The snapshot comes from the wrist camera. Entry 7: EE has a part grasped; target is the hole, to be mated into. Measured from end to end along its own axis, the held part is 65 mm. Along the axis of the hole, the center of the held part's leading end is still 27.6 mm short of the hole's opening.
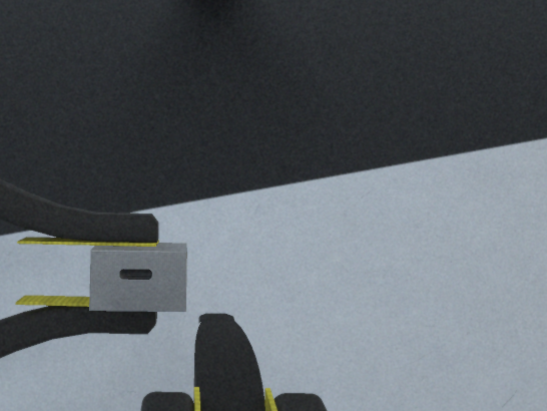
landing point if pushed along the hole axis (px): [211, 290]
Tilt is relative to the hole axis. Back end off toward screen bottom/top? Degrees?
Toward screen bottom, 3°
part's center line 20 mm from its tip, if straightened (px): [220, 341]
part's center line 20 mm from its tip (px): [220, 345]
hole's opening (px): [135, 274]
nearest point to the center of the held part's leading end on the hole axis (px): [127, 296]
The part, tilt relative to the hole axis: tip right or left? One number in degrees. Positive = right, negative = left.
0
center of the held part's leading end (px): [216, 316]
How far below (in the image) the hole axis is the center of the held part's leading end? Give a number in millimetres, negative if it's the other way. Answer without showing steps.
4.4
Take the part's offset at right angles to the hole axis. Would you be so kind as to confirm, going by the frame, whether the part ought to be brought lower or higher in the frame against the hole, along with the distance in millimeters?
Higher, 4.4 mm
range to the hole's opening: 18.8 cm
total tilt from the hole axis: 3°
